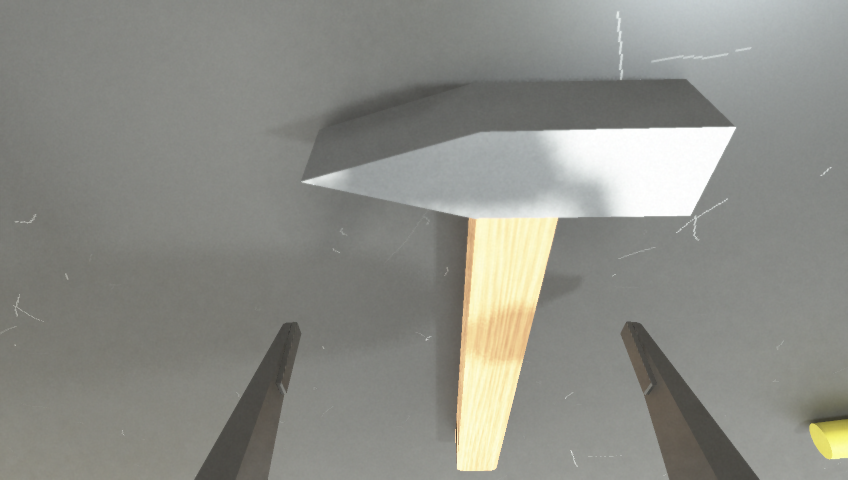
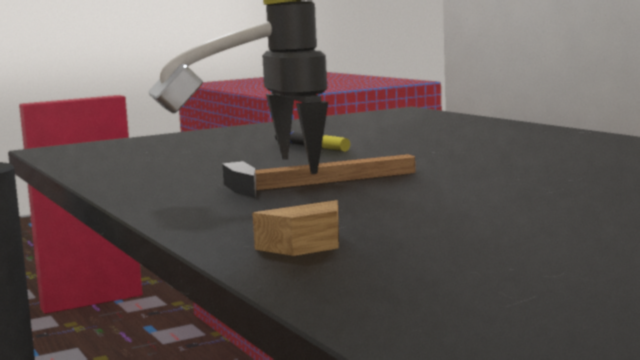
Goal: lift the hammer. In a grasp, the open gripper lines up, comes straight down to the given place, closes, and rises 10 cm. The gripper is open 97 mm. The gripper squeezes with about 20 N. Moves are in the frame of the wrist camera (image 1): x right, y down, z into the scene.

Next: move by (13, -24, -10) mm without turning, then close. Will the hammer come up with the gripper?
Yes

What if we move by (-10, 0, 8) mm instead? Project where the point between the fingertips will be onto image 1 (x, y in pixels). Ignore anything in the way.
(427, 321)
